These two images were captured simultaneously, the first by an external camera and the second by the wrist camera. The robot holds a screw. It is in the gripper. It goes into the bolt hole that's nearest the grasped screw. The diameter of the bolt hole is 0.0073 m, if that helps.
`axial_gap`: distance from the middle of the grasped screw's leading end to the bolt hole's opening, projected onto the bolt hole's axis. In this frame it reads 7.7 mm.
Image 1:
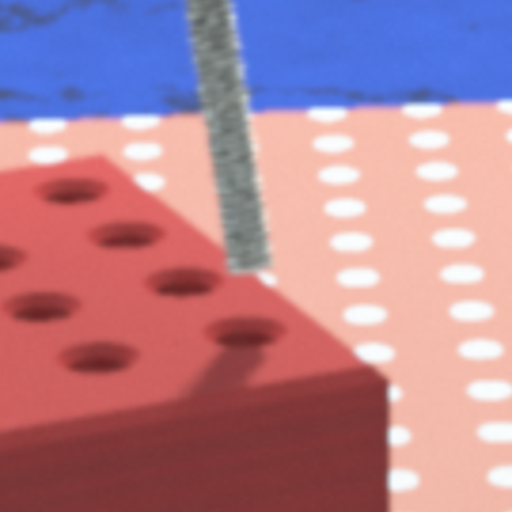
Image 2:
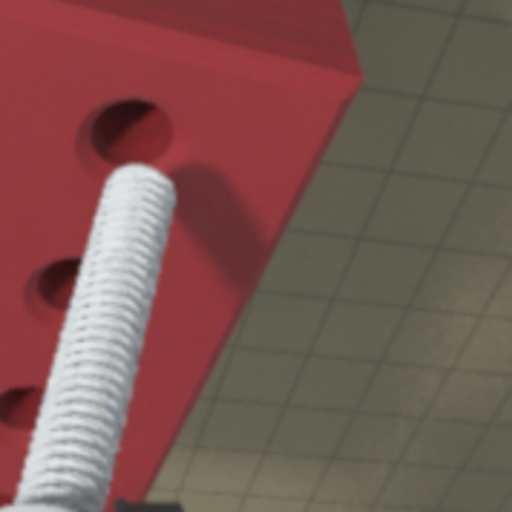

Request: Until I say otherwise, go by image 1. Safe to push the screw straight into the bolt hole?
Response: Not yet. Tilt the screw's back end 8° right and 11° towards the camera, pivoting on its tip. Move the screw 1 mm left and 1 mm towards the camera. Then push it straight in.
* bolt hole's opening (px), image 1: [244, 331]
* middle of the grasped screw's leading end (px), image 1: [251, 269]
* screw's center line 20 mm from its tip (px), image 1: [224, 104]
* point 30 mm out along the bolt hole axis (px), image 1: [241, 91]
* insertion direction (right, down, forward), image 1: [0.08, 0.92, 0.39]
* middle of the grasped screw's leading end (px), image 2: [140, 192]
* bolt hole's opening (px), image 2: [133, 144]
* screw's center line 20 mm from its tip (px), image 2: [96, 364]
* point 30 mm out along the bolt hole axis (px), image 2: [160, 403]
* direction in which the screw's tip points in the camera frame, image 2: [0.15, -0.76, 0.64]
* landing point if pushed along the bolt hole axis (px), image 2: [134, 134]
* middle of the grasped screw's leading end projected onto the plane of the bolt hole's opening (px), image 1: [251, 330]
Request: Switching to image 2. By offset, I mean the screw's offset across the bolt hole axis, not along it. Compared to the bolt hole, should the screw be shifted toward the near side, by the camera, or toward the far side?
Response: Toward the far side, 1 mm.
